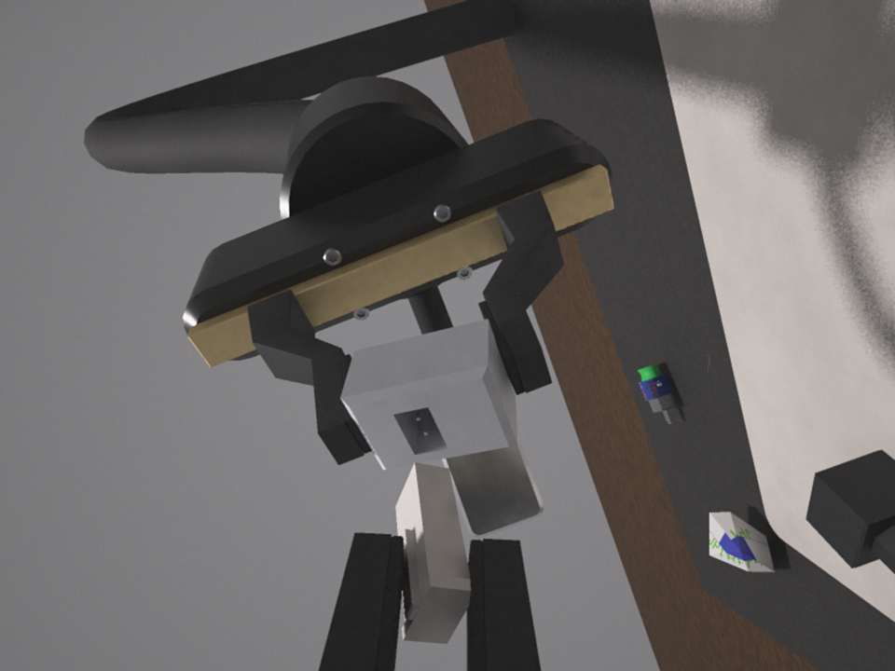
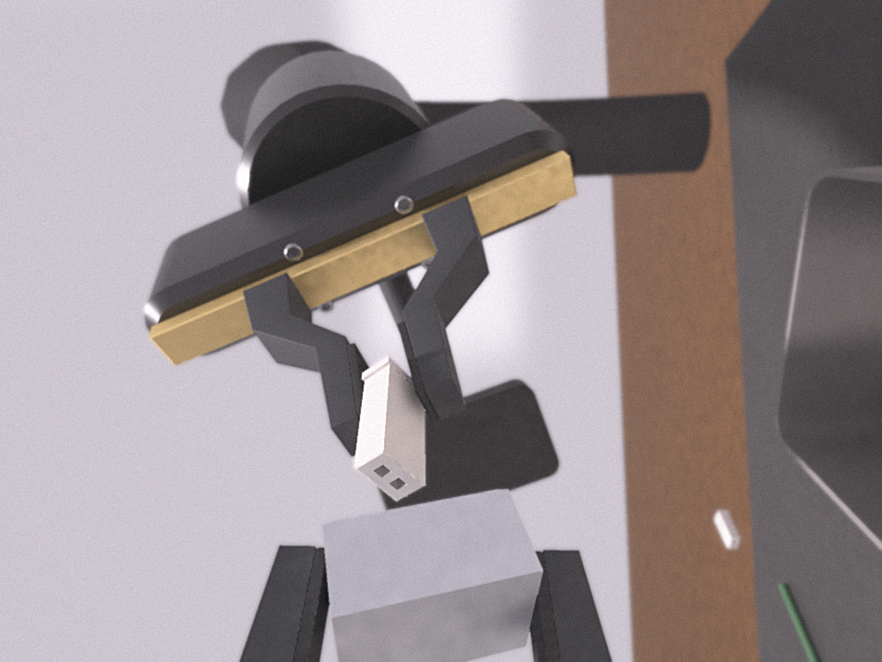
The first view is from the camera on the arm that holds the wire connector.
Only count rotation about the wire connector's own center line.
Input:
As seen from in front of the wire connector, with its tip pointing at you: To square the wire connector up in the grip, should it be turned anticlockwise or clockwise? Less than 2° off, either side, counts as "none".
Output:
Clockwise

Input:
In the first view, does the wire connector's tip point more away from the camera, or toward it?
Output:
Away

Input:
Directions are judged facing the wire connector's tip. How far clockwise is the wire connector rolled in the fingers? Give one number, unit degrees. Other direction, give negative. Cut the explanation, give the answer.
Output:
-18
